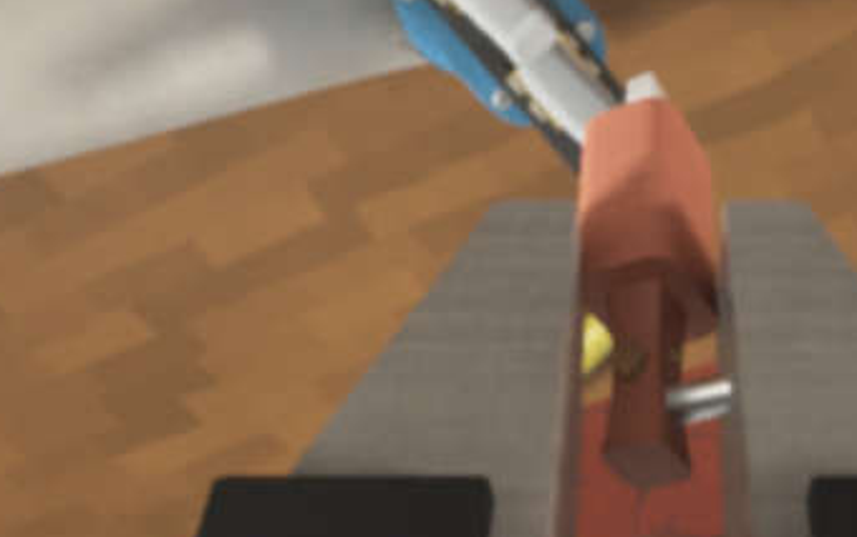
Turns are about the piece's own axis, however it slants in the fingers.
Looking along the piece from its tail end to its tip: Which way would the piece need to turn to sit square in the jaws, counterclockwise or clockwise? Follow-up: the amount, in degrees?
clockwise, 26°
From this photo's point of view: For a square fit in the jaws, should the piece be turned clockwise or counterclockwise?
clockwise
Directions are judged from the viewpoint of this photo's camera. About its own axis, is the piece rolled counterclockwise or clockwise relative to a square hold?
counterclockwise
